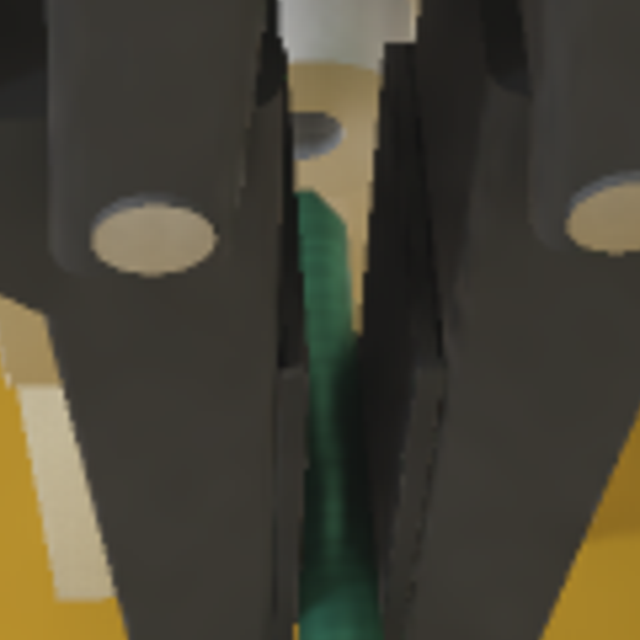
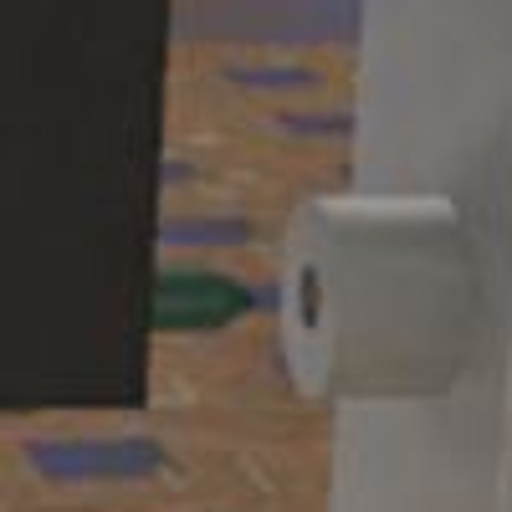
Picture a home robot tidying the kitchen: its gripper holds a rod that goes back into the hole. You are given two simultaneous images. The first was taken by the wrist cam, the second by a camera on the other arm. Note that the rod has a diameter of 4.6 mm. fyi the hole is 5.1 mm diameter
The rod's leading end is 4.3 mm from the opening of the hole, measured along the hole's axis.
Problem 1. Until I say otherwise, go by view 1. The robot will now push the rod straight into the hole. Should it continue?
Yes. It's lined up and straight, so slide it straight in.

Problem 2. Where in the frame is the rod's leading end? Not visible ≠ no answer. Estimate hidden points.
(306, 194)

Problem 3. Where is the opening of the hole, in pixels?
(302, 135)

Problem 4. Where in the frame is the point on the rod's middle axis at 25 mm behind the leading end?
(335, 563)

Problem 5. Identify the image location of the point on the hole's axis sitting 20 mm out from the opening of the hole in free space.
(324, 417)

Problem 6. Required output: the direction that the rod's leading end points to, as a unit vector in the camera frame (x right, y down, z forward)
[-0.03, -0.89, 0.46]

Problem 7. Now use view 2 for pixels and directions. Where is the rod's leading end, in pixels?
(252, 300)

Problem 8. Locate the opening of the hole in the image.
(309, 298)

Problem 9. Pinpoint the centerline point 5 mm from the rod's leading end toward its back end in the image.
(186, 300)

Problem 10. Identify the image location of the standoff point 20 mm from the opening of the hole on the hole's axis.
(42, 298)

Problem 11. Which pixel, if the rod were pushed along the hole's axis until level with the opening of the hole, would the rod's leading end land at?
(308, 300)

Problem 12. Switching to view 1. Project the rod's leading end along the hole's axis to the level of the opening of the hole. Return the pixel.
(301, 137)
